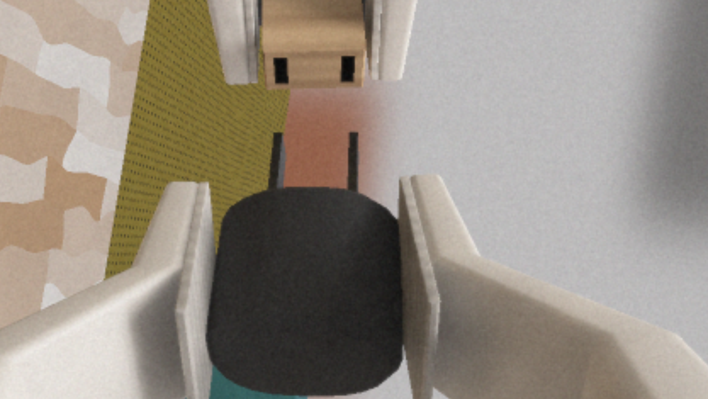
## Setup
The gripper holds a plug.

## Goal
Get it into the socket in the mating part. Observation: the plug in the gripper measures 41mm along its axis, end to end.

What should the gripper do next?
Tilt the plug's tail end 4.6° right and 3.3° to the far side, pivoting on its tip. Roll it 3.7° clockwise, as seen from its tail end. Shift the plug 4.0 mm to the far side. Then guide it straight in.
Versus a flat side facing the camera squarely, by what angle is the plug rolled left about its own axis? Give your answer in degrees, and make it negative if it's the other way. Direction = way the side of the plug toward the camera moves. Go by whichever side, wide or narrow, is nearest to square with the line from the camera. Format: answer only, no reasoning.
6.1
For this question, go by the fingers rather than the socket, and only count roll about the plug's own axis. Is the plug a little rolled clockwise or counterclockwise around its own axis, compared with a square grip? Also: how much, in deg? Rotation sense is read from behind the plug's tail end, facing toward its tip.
3.5° counterclockwise
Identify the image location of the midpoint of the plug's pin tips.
[317, 142]
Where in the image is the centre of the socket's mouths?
[314, 70]
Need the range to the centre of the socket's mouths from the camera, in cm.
15.0 cm
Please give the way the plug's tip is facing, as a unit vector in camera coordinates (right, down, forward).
[0.04, -0.78, 0.62]
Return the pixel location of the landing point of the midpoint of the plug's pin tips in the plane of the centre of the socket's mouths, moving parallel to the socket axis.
[313, 55]
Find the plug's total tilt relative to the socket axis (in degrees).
5.7
